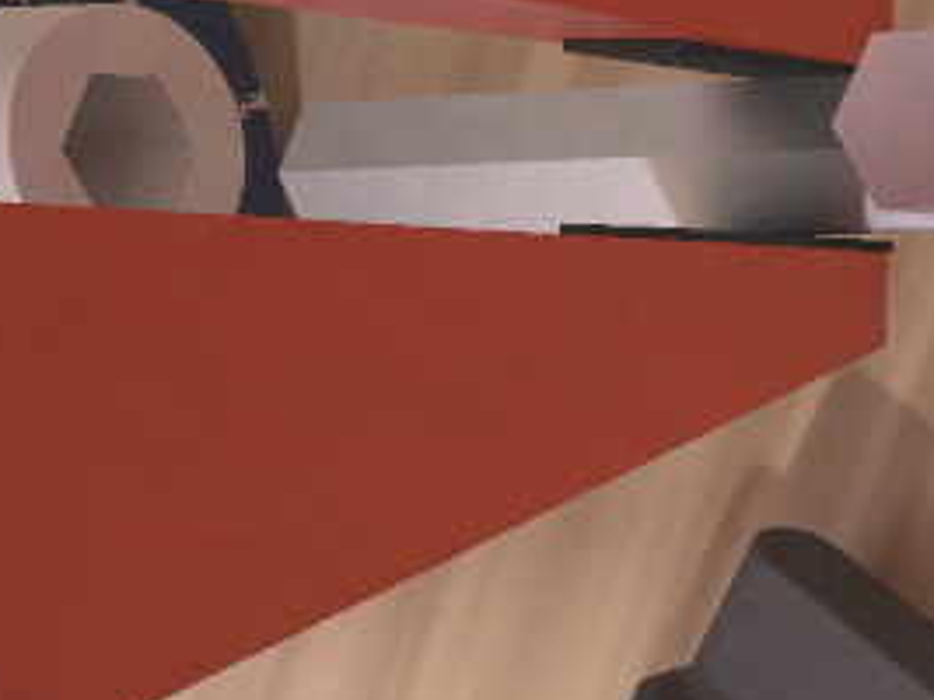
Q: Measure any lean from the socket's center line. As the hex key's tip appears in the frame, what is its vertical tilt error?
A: Tip tilted down
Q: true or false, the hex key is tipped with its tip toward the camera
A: true
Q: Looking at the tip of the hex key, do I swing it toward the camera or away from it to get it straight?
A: Away
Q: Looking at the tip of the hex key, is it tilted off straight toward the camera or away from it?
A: Toward
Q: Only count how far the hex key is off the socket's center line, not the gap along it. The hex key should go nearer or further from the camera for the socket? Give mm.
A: Nearer, 3.4 mm.
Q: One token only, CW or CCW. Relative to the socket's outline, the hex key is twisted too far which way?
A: CW
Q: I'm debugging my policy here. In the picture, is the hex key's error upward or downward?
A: Downward
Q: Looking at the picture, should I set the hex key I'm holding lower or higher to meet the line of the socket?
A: higher
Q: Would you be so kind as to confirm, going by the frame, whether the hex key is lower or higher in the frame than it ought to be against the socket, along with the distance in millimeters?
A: Lower, 1.7 mm
